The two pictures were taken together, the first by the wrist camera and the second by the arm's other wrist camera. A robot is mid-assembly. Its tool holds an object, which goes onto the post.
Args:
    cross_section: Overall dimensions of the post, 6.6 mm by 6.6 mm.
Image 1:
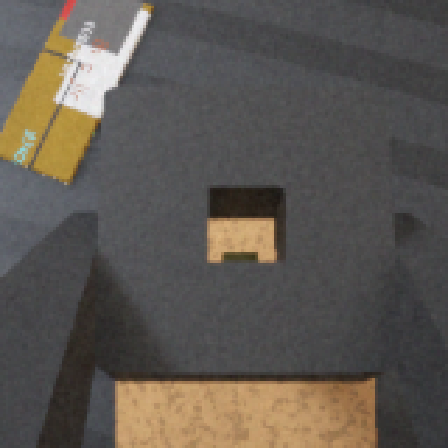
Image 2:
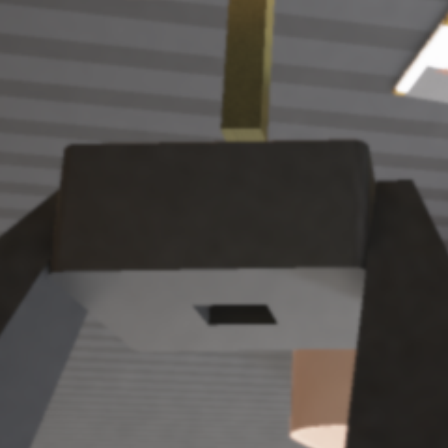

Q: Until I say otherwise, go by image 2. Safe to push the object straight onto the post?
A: Yes. It's lined up and straight, so guide it straight on.
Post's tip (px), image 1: (240, 269)
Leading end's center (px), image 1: (241, 252)
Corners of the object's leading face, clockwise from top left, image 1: (114, 129), (364, 130), (373, 382), (108, 381)
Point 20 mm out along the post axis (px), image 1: (245, 244)
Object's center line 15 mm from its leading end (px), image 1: (245, 231)
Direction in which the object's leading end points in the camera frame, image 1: [0.03, 0.18, 0.98]
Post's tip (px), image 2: (244, 137)
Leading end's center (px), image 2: (243, 199)
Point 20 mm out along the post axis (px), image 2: (238, 250)
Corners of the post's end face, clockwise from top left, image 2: (220, 129), (260, 128), (267, 145), (228, 146)
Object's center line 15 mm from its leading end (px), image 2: (238, 286)
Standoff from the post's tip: 10.9 mm
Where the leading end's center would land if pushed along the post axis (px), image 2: (246, 139)
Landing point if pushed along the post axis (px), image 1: (239, 265)
